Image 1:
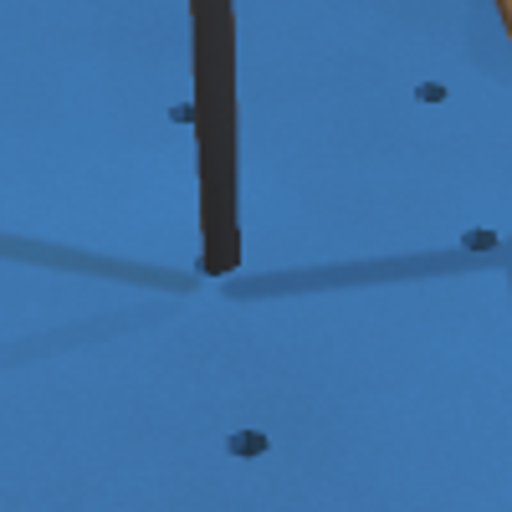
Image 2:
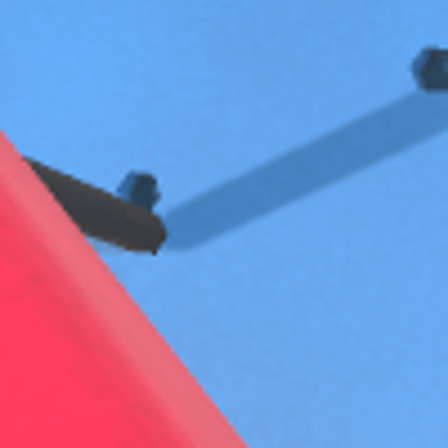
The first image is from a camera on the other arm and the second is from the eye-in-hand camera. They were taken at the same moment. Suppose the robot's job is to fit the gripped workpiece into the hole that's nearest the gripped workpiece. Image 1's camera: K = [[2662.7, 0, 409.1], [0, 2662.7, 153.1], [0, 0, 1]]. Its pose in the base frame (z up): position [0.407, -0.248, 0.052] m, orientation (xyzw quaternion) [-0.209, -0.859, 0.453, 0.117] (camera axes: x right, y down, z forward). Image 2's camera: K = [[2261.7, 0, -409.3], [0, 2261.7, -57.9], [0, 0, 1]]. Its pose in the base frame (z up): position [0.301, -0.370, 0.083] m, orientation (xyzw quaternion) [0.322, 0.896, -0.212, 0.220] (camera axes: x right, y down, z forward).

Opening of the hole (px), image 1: (213,264)
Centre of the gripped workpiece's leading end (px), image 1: (221,263)
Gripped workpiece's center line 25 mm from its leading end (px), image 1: (212,25)
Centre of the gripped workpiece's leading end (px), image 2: (147,233)
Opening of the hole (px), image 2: (138,193)
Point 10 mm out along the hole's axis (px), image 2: (95,174)
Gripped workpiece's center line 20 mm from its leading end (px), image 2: (54,196)
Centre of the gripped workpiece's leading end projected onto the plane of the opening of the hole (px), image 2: (159,239)
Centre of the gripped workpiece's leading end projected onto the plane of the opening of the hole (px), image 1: (222,291)
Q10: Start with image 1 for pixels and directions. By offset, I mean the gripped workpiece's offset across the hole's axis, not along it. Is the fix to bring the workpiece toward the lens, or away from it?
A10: Away from the lens, 4 mm.
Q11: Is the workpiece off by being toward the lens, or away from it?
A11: Toward the lens, 4 mm.
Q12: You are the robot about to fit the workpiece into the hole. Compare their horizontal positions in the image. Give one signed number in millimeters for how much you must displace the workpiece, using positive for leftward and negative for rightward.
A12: +1 mm
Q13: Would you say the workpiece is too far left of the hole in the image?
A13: No
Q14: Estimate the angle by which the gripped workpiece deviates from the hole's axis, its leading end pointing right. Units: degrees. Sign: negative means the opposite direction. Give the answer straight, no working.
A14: 0.0
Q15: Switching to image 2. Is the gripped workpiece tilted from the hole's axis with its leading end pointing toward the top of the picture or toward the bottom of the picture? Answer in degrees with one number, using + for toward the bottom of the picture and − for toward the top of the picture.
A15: 0.0
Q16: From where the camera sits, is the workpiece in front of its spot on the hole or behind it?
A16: in front
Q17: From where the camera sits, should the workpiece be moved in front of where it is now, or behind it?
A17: behind
